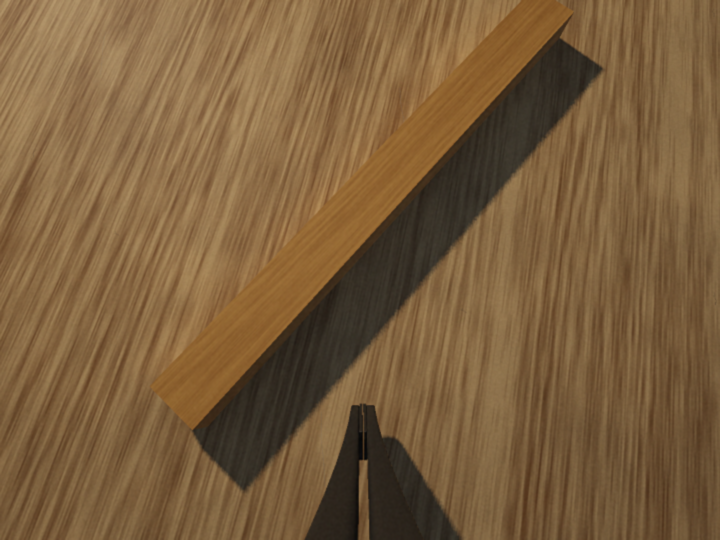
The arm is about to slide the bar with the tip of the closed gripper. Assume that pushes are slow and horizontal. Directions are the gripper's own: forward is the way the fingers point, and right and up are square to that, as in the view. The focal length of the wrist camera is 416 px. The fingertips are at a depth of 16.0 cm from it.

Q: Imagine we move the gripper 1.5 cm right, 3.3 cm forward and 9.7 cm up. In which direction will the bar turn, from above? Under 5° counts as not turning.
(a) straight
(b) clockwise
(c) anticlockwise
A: a
